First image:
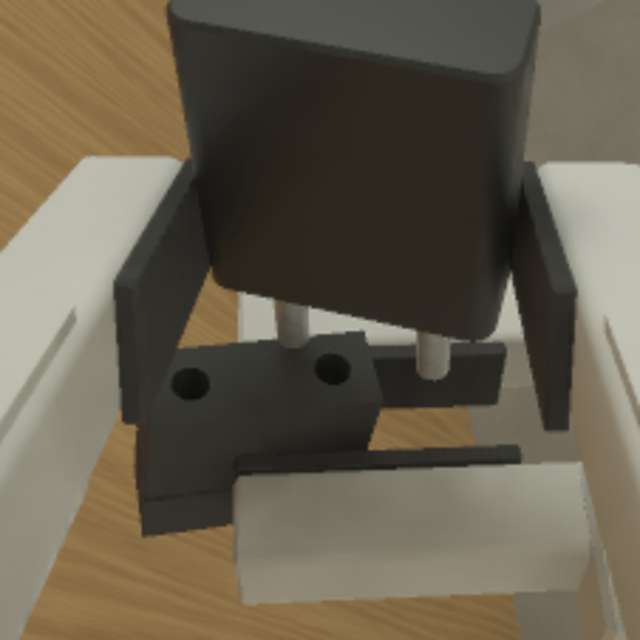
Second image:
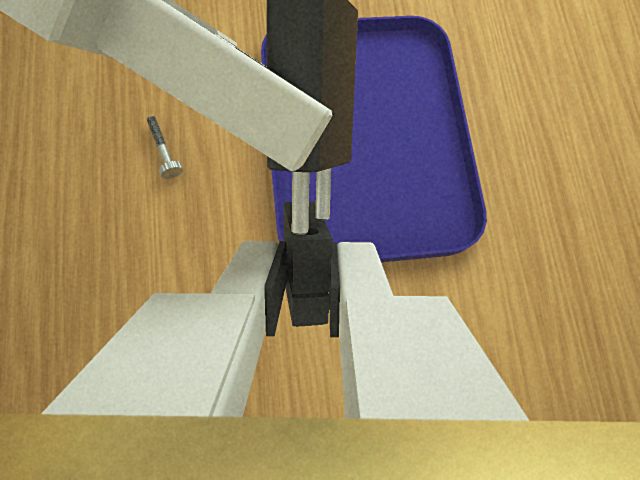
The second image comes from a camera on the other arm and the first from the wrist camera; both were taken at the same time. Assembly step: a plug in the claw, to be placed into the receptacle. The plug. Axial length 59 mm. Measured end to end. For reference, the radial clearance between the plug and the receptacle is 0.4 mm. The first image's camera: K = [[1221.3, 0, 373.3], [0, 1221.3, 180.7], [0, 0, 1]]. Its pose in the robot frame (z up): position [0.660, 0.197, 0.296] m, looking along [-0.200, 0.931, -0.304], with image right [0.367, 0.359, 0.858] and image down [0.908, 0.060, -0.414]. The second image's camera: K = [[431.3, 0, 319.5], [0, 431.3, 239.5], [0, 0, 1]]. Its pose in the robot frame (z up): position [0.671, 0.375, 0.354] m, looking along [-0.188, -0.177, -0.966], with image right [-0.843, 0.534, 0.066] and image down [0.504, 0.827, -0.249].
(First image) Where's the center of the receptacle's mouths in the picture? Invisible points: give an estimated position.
[262, 376]
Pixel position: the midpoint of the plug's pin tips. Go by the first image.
[362, 352]
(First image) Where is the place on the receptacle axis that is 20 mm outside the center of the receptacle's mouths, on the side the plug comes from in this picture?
[280, 283]
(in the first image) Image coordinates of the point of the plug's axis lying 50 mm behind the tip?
[354, 75]
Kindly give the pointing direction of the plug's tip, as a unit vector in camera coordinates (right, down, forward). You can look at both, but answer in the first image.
[0.01, 0.67, 0.74]
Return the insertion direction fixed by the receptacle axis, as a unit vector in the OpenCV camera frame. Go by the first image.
[-0.17, 0.67, 0.72]
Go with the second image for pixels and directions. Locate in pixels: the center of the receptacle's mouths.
[305, 218]
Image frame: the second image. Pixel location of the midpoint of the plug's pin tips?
[311, 225]
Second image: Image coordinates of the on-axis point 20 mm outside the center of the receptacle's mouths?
[307, 156]
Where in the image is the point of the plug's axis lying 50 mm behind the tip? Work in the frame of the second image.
[316, 35]
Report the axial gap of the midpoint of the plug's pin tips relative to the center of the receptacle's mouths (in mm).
3 mm
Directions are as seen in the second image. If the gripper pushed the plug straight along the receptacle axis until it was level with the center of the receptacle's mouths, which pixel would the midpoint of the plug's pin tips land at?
[311, 236]
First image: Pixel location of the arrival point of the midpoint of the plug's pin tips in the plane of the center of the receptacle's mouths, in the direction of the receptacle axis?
[358, 367]
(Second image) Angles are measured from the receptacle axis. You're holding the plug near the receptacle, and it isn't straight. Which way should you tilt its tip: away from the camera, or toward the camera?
away
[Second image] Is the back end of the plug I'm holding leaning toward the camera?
No.
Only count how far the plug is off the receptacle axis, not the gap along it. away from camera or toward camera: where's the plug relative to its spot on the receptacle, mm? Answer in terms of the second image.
toward camera, 13 mm
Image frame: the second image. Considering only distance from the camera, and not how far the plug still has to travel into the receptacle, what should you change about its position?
Move it farther from the camera
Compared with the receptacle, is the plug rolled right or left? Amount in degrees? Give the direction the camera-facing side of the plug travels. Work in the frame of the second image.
left, 29°
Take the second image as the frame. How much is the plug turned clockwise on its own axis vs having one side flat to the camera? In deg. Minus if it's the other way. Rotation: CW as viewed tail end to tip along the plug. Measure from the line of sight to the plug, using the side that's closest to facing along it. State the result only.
19
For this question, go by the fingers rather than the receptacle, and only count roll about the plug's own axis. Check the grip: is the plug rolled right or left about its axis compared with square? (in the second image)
left
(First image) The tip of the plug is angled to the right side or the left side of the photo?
It is angled to the right side.
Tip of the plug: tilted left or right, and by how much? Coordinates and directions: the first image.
Right by 10°
